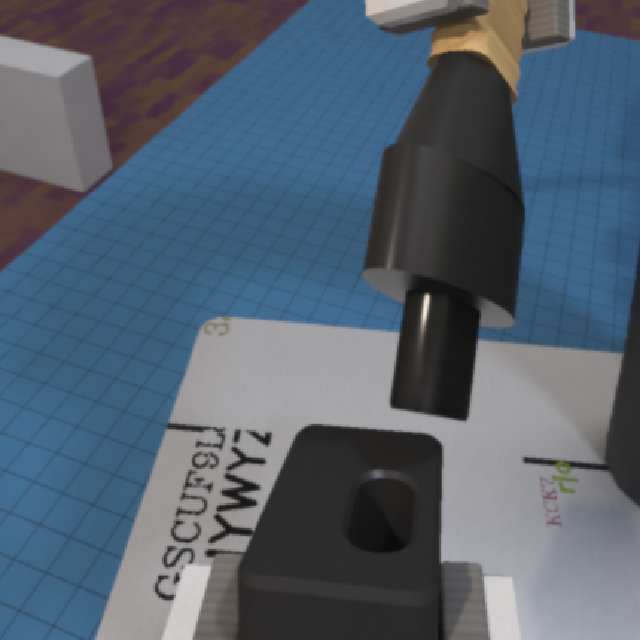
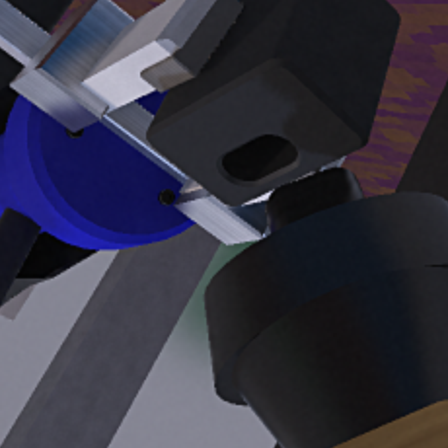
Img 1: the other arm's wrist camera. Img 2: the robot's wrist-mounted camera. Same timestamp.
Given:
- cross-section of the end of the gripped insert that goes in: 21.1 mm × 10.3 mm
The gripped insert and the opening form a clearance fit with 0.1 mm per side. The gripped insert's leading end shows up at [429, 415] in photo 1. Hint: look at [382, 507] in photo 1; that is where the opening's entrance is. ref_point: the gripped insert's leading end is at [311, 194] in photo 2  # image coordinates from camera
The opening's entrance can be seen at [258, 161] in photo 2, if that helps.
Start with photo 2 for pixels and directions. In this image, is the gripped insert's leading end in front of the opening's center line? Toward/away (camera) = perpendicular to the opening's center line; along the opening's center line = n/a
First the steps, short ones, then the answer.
Photo 2: tip at [311, 194], opening at [258, 161]
Photo 1: tip at [429, 415], opening at [382, 507]
Let g be the gap along the axis, d the offset away from photo 2's camera, and s the offset to the right in photo 2
s ≈ 13.7 mm
In photo 2 it looks 2.7 mm out along the axis: 0.77 g + 0.63 d - 0.03 s = 2.7
In photo 1 it looks 16.3 mm out along the axis: 0.82 g - 0.5 d + 0.27 s = 16.3
Solving: g = 10.5 mm, d = -7.9 mm
Answer: Yes
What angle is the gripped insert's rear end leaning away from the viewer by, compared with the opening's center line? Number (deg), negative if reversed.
-22
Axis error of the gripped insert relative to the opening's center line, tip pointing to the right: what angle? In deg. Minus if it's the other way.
-19
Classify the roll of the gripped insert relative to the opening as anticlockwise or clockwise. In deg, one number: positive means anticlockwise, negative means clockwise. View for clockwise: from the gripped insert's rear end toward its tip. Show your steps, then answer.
Across its tip, its midline runs from [268, 210] to [353, 178]
Matched to the opening, that would run from [278, 223] to [344, 164]
So it's rolled about 27° clockwise
Answer: -27
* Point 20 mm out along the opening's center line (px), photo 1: [385, 399]
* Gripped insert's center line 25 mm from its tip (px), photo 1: [446, 285]
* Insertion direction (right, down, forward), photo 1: [-0.02, 0.98, 0.19]
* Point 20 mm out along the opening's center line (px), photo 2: [231, 230]
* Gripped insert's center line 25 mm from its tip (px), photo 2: [335, 265]
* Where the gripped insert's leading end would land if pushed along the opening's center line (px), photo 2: [322, 159]
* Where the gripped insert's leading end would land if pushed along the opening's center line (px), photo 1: [427, 465]
